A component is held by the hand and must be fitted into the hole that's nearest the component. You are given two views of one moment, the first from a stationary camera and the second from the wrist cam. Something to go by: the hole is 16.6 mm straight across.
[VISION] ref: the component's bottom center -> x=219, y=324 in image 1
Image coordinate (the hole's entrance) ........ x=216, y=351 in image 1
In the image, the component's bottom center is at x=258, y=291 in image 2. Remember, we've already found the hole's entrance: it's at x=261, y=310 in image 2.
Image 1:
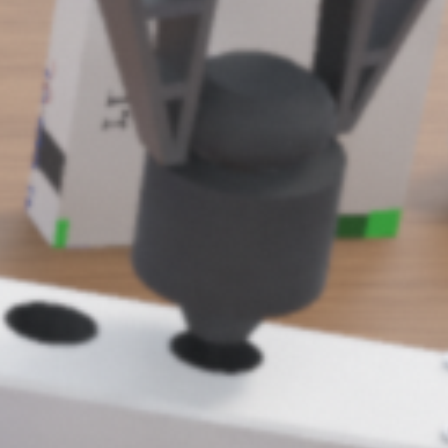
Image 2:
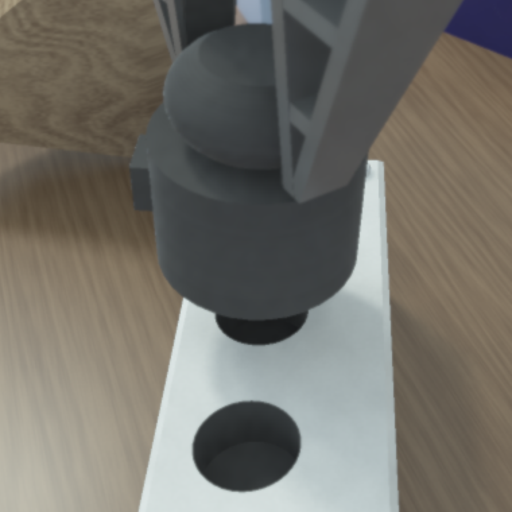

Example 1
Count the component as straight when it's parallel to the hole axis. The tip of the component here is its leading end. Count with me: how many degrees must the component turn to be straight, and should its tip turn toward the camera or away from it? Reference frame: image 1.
4 degrees, toward the camera.

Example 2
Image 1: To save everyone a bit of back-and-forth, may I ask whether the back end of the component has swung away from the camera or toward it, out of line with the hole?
Toward

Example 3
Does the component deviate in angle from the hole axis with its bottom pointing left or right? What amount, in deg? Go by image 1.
right, 1°

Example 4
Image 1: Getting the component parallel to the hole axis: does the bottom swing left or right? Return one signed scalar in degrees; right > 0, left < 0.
-1

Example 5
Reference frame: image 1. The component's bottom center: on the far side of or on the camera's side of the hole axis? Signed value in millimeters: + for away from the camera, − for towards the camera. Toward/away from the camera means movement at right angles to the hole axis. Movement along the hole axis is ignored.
0.3

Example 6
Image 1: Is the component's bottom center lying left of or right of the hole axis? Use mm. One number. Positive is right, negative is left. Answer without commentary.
-0.2
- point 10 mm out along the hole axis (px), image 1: x=225, y=298
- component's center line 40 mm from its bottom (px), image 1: x=252, y=113
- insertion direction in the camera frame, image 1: [-0.14, 0.82, 0.56]
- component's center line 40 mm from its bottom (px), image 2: x=259, y=96
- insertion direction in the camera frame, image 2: [0.00, 0.77, 0.64]
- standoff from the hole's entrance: 4.9 mm
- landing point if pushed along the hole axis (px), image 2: x=259, y=311
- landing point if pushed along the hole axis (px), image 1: x=215, y=350

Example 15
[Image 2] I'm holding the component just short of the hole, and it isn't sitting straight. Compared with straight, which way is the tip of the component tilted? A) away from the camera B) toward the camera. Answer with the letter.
A

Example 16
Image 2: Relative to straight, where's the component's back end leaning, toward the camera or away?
It's leaning toward the camera.

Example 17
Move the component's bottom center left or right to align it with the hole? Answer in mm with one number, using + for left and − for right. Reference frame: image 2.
-0.3
